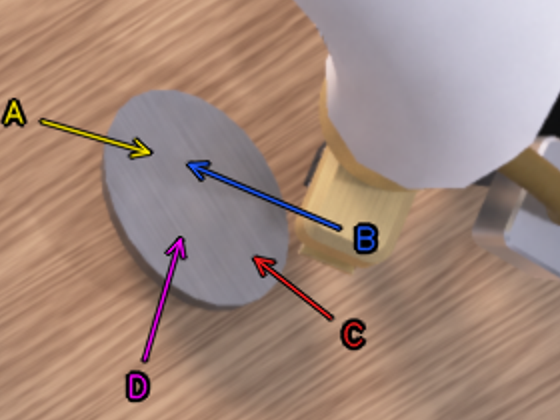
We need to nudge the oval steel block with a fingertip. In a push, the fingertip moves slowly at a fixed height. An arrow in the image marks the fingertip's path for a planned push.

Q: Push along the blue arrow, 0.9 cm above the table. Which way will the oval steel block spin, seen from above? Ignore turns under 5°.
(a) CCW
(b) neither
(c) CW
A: a
